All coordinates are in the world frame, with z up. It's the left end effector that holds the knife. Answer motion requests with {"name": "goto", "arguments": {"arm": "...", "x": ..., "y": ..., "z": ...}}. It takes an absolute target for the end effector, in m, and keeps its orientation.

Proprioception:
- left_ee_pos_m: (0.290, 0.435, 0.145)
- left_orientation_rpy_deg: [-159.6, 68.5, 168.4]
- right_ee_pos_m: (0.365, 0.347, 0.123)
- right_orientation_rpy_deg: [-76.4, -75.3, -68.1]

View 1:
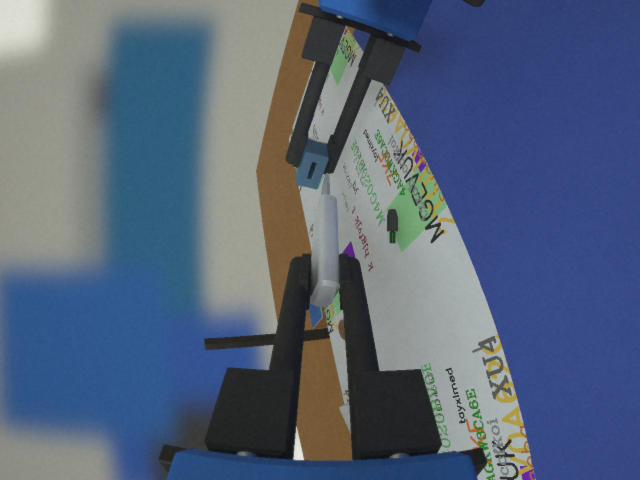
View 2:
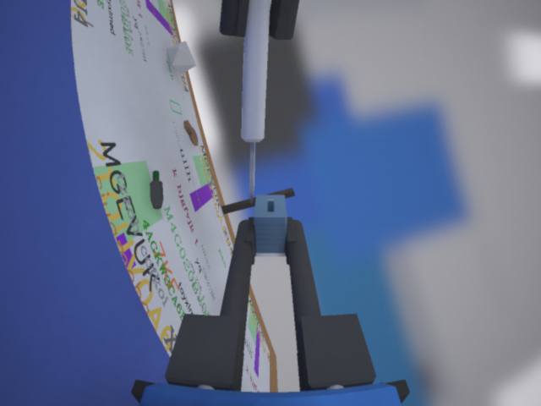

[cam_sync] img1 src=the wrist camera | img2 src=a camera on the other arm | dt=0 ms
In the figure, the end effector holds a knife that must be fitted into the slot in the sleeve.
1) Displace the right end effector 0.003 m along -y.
{"name": "goto", "arguments": {"arm": "right", "x": 0.365, "y": 0.344, "z": 0.123}}
